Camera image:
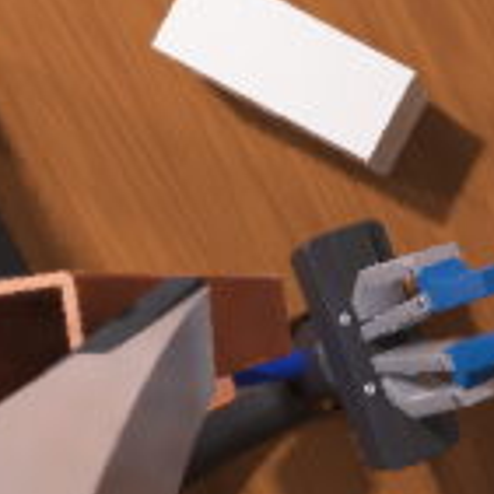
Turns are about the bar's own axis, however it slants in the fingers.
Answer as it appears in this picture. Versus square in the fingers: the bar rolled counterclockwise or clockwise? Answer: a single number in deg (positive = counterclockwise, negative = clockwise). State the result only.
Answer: +9

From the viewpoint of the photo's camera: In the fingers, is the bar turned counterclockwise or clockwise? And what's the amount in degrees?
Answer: counterclockwise, 9 degrees

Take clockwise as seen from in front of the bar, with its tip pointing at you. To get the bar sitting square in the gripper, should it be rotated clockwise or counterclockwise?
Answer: counterclockwise
